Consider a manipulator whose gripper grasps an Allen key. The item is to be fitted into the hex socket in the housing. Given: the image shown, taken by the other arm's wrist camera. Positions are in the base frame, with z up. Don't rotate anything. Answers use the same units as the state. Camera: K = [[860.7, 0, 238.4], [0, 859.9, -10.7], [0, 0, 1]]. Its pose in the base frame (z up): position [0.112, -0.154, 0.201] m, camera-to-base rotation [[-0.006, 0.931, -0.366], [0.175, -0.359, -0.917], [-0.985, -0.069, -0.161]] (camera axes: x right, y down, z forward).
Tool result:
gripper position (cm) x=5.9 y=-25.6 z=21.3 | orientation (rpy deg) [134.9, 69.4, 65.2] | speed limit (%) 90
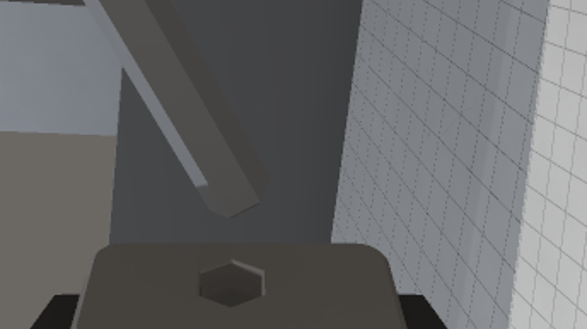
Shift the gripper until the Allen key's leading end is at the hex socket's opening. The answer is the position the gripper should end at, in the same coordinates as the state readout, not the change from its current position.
x=7.0 y=-26.0 z=21.4

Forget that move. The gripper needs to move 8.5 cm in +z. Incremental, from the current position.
x=0.0 y=0.0 z=8.5

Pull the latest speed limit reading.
90%
